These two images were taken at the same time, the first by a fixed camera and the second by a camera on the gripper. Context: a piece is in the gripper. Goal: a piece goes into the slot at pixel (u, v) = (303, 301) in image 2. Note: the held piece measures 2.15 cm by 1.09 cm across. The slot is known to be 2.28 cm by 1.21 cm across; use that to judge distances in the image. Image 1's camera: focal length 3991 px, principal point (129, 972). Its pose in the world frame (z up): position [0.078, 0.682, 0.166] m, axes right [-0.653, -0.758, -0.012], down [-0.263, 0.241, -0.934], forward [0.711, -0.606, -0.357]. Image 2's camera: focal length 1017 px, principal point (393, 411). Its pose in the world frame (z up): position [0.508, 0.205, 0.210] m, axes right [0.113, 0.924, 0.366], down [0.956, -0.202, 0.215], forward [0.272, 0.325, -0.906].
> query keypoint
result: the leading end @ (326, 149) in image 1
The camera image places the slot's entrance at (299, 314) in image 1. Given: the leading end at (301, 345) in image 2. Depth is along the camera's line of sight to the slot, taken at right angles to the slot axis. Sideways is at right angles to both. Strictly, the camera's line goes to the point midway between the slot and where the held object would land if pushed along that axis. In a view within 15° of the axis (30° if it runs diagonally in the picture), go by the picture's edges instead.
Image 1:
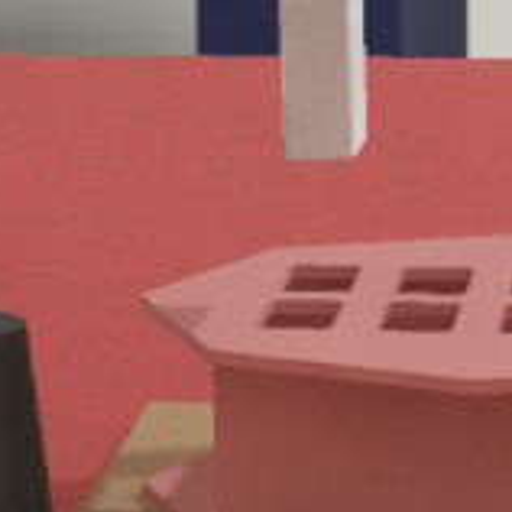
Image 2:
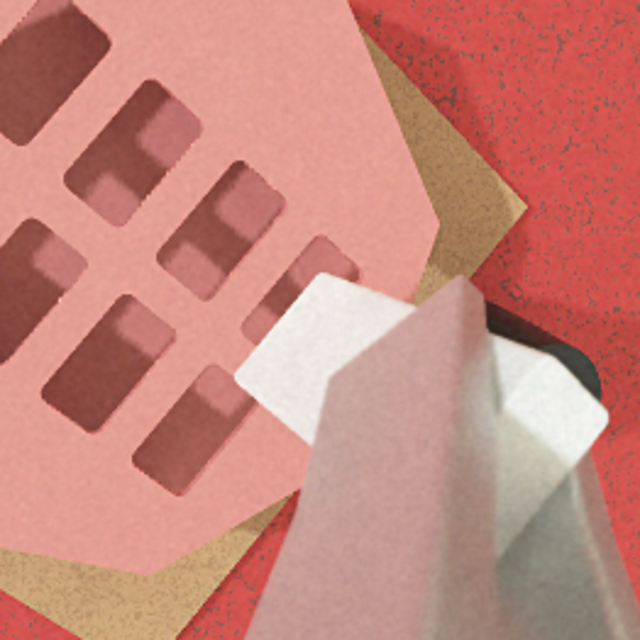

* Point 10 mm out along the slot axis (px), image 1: (300, 251)
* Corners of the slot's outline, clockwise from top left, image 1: (270, 299), (345, 300), (330, 330), (253, 328)
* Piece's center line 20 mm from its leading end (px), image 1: (321, 20)
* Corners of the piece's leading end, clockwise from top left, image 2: (321, 268), (370, 313), (282, 419), (230, 377)
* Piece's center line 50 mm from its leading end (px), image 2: (444, 429)
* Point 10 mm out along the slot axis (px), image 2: (320, 308)
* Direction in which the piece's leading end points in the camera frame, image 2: [-0.39, -0.24, 0.89]
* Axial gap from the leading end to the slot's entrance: 24.7 mm
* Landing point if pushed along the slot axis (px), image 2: (261, 323)
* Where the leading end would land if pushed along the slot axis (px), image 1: (325, 305)
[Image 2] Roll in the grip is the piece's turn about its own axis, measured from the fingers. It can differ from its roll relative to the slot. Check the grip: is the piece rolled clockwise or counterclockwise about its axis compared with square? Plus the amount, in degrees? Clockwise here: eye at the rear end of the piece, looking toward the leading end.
0°
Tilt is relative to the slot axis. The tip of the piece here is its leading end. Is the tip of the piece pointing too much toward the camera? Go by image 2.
Yes
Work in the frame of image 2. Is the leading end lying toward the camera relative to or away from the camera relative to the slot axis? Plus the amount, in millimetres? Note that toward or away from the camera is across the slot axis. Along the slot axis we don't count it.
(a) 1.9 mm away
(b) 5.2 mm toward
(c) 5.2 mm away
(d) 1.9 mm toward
b
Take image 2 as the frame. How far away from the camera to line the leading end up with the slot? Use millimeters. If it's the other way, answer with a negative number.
5.2
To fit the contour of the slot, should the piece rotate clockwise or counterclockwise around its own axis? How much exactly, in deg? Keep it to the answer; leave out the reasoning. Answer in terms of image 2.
0°
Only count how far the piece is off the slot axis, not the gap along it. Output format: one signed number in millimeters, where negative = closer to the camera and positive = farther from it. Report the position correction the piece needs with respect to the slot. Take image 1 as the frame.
-7.3
